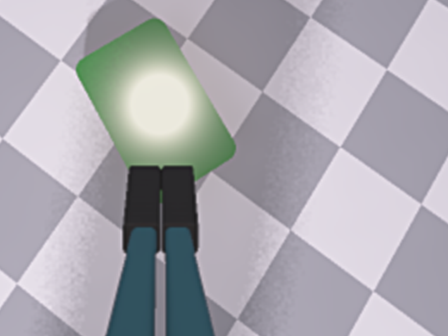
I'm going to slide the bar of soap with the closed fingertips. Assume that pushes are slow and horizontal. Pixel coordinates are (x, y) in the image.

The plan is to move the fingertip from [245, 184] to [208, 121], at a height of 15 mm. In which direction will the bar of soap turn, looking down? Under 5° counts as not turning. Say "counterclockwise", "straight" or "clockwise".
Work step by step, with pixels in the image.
In the image, it goes mostly up.
The center of mass is at [155, 107].
The push's line passes right of the center of mass.
Pushing up, right of the center of mass, turns it counterclockwise.
Answer: counterclockwise
